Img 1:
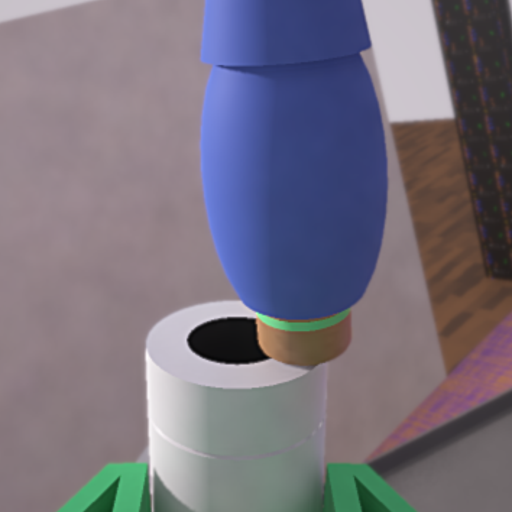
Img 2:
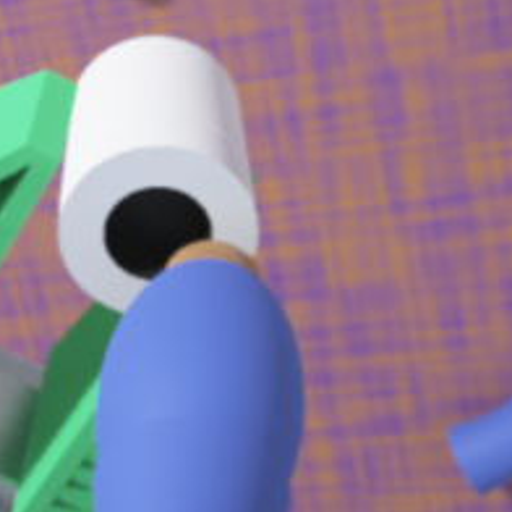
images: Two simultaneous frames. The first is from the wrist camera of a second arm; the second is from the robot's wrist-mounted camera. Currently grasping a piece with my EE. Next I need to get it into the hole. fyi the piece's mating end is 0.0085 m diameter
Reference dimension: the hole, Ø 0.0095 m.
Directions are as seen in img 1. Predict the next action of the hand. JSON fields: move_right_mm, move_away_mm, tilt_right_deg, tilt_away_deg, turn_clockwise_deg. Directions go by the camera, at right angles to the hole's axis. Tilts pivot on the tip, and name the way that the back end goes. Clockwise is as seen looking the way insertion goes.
{"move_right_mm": -6.3, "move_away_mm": 1.1, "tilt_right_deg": 5, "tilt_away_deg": 4, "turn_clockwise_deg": 0}
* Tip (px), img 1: (305, 340)
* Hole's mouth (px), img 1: (237, 339)
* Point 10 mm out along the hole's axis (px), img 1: (237, 238)
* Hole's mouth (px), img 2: (157, 234)
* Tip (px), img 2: (213, 280)
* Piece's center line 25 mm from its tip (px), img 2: (192, 479)
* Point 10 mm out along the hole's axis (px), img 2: (159, 300)
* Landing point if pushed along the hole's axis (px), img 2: (212, 277)
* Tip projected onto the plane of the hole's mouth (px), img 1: (305, 346)
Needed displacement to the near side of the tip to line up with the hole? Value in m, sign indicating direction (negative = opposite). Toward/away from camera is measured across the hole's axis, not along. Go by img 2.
+0.0046
